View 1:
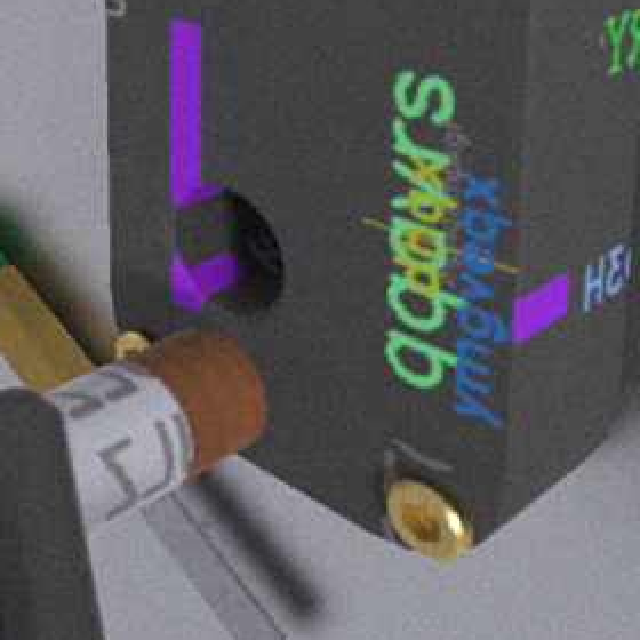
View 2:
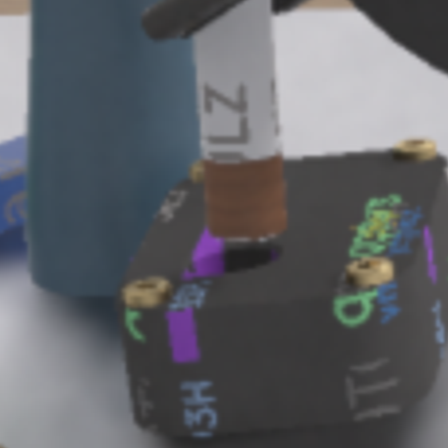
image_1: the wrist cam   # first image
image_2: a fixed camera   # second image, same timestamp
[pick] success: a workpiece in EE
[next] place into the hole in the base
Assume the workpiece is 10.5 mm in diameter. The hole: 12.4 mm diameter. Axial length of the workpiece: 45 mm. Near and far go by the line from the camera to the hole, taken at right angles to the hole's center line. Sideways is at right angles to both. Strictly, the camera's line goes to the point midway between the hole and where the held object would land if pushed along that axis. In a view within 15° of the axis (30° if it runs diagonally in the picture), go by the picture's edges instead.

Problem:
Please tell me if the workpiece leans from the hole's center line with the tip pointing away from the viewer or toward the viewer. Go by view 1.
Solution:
Away

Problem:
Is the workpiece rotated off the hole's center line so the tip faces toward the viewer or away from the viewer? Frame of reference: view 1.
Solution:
Away

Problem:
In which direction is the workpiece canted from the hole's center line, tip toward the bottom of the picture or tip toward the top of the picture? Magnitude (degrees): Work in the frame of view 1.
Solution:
0.8 degrees down

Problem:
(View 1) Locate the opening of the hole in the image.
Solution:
(221, 252)

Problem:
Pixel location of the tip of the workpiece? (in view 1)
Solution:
(216, 385)

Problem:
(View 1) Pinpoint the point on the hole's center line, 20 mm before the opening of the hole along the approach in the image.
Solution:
(68, 318)

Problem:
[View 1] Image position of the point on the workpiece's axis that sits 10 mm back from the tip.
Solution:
(145, 421)

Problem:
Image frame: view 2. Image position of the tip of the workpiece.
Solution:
(247, 232)

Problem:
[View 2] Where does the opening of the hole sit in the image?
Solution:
(232, 257)

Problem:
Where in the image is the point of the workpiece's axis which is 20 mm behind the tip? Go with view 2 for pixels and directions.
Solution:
(237, 85)

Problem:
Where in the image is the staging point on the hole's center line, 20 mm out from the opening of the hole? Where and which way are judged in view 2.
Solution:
(211, 116)

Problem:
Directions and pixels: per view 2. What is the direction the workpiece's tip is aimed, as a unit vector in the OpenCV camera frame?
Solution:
[0.06, 0.98, 0.17]

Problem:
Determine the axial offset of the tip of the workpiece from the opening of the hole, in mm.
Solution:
6.2

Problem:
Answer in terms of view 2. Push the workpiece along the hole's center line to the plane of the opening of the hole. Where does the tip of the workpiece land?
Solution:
(254, 276)

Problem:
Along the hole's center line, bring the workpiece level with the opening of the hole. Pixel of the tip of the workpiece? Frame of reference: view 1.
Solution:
(260, 362)

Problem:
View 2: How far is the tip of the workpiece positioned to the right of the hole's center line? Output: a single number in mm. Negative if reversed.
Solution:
+2.5

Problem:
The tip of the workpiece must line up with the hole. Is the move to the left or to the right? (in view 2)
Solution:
Left
